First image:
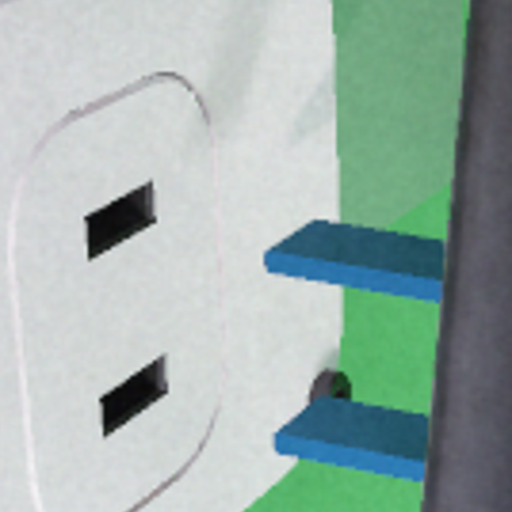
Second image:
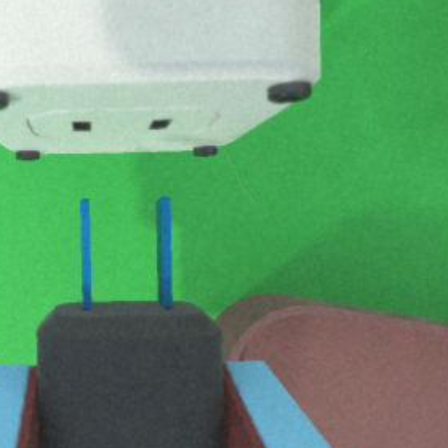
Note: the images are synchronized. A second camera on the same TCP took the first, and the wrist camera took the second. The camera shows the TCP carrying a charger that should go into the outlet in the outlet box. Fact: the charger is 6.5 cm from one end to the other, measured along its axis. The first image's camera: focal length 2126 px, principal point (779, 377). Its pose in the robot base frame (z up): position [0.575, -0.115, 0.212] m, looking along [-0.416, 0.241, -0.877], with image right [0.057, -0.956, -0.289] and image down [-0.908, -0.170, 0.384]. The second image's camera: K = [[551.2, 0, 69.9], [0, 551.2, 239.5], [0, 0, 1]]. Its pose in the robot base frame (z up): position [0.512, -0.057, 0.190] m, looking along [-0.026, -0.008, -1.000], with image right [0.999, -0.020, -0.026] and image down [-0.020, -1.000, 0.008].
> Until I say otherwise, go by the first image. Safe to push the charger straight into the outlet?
Yes. It's lined up and straight, so push it straight in.
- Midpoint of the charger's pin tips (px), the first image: (289, 335)
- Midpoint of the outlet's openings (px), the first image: (128, 309)
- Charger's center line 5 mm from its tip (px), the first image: (360, 348)
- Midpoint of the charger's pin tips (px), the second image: (123, 198)
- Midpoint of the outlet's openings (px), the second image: (120, 125)
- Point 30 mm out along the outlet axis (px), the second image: (124, 309)
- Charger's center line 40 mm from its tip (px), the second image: (128, 443)
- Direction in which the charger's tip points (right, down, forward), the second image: [-0.02, -1.00, -0.01]
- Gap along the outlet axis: 11.9 mm
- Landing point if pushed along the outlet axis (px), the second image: (122, 125)
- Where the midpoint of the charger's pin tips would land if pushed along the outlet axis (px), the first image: (128, 305)
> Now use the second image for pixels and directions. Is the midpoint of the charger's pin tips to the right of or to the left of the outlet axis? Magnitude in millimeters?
Right, 0.2 mm
